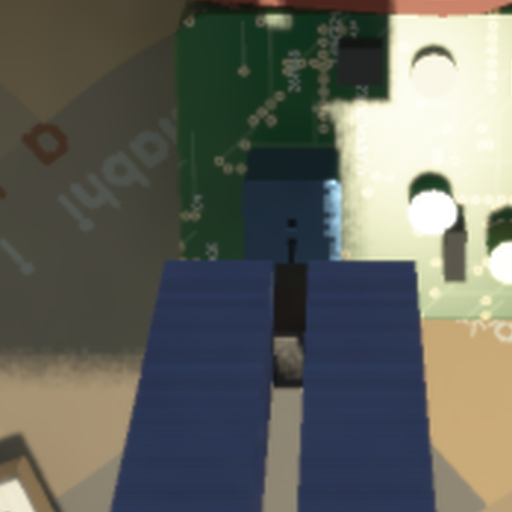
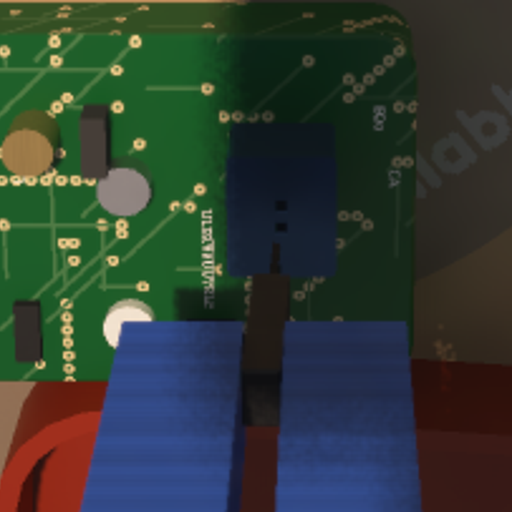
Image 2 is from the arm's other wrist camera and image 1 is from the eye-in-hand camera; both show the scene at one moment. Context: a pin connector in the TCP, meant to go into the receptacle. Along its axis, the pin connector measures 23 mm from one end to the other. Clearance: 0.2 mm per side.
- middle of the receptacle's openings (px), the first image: (291, 234)
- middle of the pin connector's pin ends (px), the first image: (291, 256)
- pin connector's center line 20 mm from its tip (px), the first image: (290, 347)
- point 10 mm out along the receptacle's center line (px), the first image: (288, 279)
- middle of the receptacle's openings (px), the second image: (281, 217)
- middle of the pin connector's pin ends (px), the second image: (276, 257)
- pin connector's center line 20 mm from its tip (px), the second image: (263, 380)
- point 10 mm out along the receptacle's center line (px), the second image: (278, 265)
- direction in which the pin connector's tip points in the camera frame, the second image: [0.03, -0.32, 0.95]
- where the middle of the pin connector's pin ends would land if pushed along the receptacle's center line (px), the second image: (278, 225)
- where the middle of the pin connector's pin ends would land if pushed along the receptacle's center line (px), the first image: (293, 226)
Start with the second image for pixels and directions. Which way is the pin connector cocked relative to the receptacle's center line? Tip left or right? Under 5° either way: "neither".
neither
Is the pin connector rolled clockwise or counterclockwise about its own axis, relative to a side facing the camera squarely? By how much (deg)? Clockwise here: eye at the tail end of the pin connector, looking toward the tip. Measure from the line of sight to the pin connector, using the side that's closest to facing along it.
counterclockwise, 6°
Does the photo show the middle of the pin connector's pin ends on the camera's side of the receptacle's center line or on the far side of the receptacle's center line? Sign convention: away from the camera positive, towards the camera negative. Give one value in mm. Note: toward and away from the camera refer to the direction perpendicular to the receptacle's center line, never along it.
1.0
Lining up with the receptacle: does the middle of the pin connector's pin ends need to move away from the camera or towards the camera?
towards
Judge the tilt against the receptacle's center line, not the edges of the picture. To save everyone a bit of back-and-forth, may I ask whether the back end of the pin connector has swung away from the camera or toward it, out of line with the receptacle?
Away
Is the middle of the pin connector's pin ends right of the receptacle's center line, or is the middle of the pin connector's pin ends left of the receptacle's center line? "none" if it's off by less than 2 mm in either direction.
none
